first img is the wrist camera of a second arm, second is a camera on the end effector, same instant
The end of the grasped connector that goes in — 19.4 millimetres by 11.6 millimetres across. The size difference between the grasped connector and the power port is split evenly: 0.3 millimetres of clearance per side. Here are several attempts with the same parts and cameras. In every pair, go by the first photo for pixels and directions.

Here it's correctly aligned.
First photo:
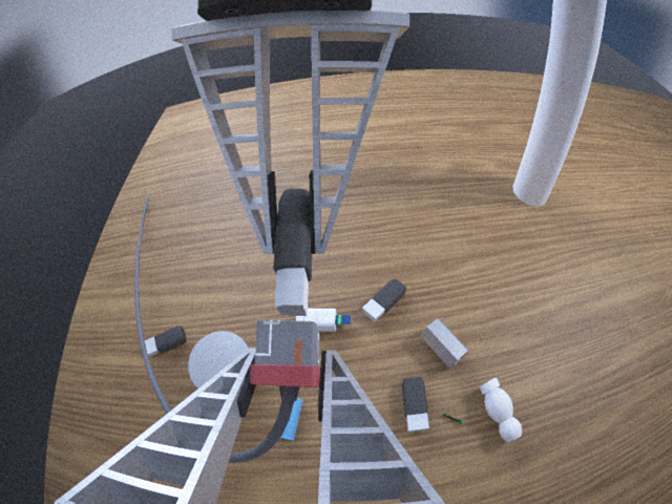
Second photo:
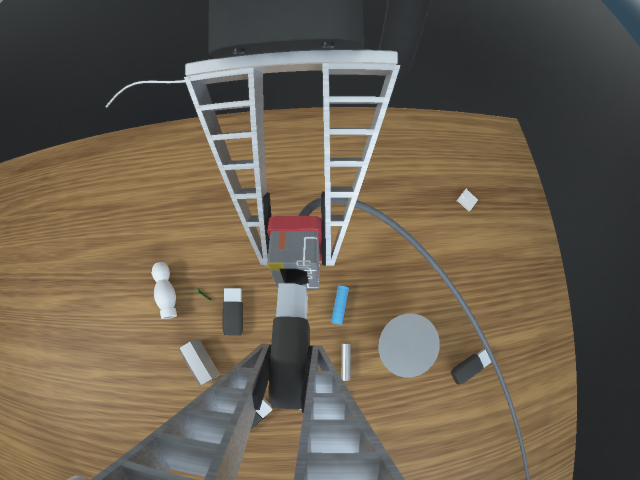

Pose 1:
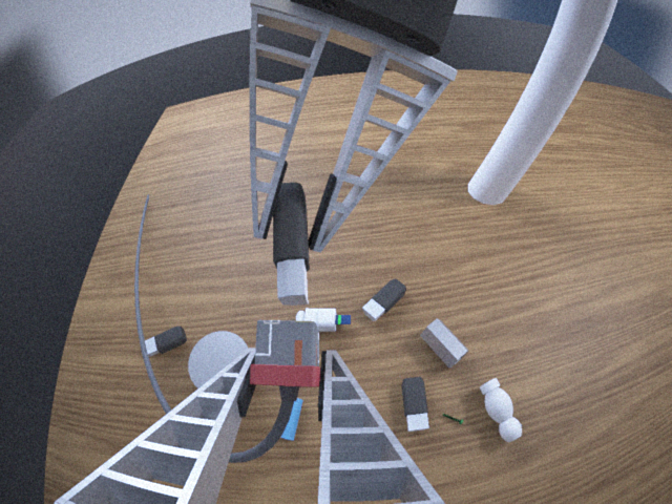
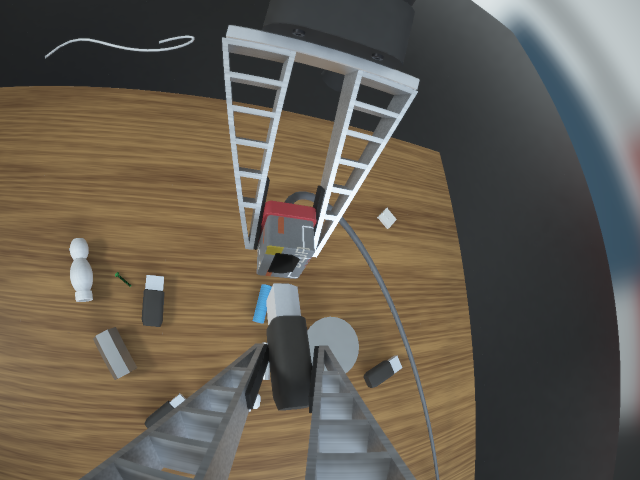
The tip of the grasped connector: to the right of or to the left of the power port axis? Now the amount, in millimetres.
Right, 0.6 mm
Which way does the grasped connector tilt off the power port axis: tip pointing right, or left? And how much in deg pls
Right, 5°
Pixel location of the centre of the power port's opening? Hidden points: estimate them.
(290, 327)
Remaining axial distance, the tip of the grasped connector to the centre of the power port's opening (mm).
12.5 mm
